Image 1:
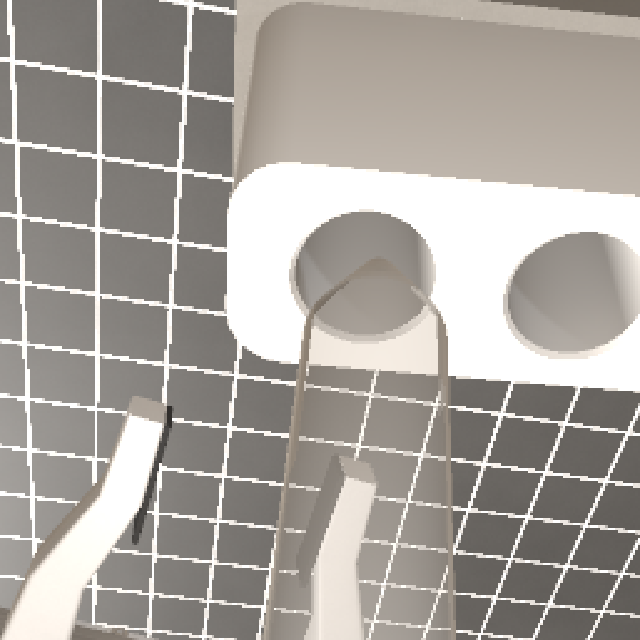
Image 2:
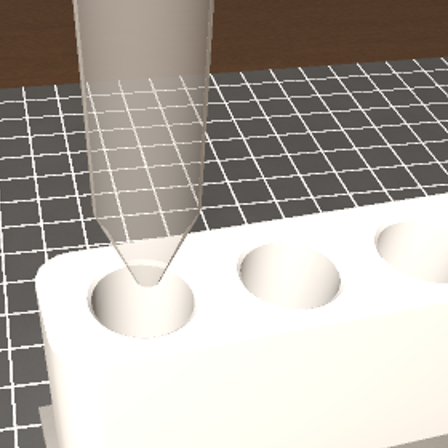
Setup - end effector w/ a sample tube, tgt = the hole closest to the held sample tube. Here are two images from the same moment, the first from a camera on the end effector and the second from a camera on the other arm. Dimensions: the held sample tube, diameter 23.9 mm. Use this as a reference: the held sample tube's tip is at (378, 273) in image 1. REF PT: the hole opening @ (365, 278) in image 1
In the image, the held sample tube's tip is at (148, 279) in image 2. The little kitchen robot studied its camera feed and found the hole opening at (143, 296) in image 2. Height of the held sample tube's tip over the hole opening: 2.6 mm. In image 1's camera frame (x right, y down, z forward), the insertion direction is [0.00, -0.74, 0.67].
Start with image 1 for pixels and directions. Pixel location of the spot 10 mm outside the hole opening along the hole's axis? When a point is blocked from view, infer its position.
(365, 310)

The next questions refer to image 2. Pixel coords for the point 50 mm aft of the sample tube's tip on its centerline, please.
(144, 74)

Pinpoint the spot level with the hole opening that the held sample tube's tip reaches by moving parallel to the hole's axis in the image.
(147, 286)

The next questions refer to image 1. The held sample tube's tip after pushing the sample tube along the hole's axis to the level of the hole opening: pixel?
(378, 265)

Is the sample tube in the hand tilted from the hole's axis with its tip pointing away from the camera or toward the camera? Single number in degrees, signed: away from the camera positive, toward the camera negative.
1.4

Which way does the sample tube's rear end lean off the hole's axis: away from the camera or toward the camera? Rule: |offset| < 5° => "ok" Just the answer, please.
ok

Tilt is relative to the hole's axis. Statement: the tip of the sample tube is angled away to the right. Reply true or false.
true

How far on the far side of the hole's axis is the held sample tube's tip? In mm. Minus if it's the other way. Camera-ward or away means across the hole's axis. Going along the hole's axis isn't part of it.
-3

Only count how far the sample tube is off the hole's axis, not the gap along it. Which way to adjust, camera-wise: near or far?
Far.

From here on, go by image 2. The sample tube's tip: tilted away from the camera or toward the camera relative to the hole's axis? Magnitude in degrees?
Toward, 0.5°
